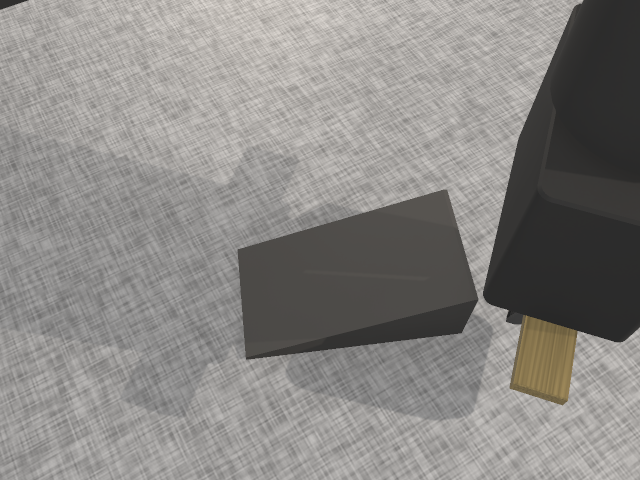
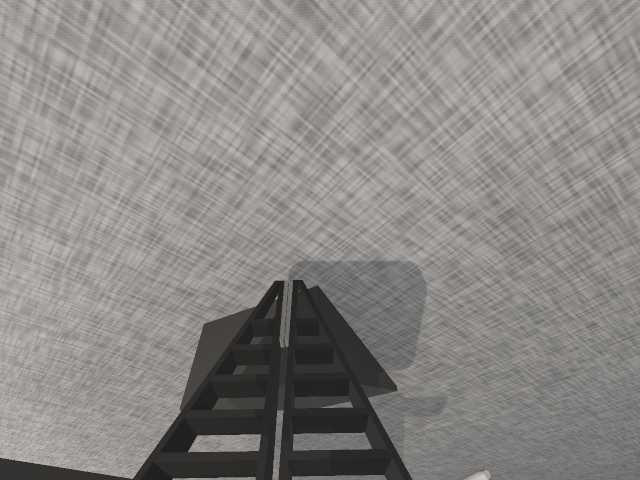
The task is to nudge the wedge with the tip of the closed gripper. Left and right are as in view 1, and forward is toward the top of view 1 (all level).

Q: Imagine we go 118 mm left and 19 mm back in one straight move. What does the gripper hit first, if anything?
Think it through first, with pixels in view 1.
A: Path of the gripper's tip: (512, 314) to (256, 352)
Height above the table: 15 mm to 15 mm
After 18 mm, a finger hits the wedge at (478, 299).
Answer: The wedge
